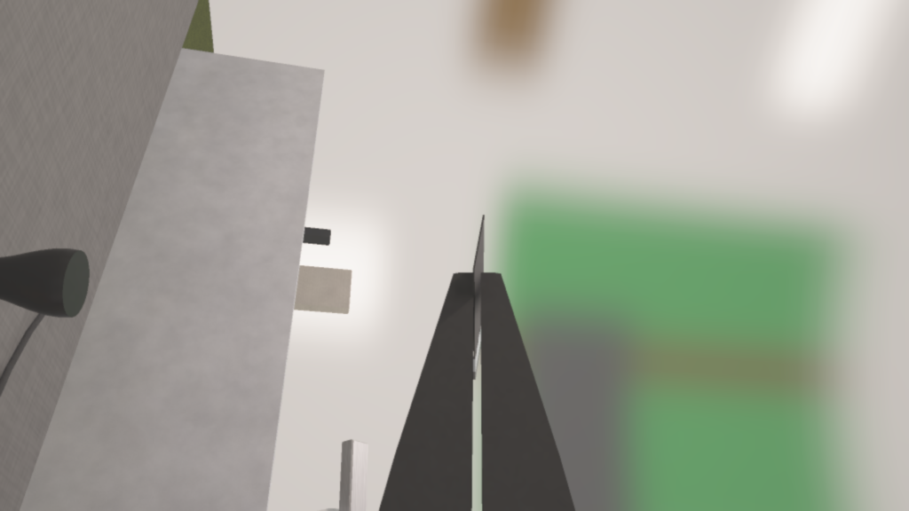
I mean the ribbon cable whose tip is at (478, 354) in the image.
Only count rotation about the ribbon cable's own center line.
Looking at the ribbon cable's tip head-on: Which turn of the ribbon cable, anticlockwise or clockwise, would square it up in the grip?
Clockwise
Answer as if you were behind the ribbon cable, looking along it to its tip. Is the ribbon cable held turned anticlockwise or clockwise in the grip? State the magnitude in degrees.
Clockwise, 8°
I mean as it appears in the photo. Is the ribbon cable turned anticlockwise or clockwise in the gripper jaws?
Clockwise
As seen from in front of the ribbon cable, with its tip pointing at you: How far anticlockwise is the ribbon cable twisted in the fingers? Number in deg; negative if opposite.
8
